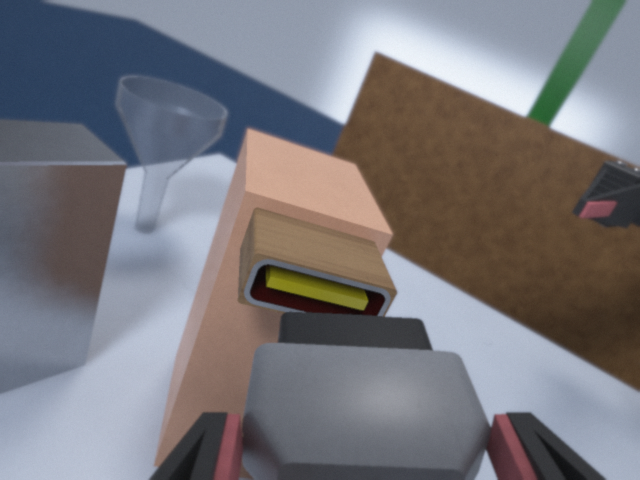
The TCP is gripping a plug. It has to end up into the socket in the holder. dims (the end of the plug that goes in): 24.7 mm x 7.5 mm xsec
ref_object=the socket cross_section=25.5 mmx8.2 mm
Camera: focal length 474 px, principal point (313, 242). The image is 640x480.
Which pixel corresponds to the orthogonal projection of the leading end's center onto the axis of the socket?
(325, 326)

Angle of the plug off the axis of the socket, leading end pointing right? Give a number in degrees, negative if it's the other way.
5.5

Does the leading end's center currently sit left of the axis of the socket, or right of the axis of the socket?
right

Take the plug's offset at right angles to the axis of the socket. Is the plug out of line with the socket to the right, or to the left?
right

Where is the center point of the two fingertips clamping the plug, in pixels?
(365, 430)

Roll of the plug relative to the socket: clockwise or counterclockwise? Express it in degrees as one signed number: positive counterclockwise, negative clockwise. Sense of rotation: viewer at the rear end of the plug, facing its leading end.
17.3

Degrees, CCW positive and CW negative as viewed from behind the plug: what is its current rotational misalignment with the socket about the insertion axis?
17.3°

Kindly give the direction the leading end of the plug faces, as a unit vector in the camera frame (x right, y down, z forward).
[0.00, -0.44, 0.90]

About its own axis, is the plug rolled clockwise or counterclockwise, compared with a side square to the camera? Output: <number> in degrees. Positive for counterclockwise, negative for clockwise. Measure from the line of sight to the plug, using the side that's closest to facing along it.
-10.8

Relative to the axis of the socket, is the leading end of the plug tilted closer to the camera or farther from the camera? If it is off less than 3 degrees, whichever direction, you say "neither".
farther

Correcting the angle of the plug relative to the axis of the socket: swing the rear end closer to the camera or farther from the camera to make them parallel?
farther

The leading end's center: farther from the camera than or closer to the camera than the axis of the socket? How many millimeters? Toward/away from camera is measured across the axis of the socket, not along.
2.5 mm farther

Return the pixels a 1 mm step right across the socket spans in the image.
5.3

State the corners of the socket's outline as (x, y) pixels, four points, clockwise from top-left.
(260, 261), (388, 294), (371, 327), (246, 298)

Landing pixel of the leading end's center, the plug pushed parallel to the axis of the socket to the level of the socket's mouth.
(342, 301)

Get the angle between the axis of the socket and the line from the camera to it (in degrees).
36.6

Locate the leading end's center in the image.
(351, 331)

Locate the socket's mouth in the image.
(319, 296)
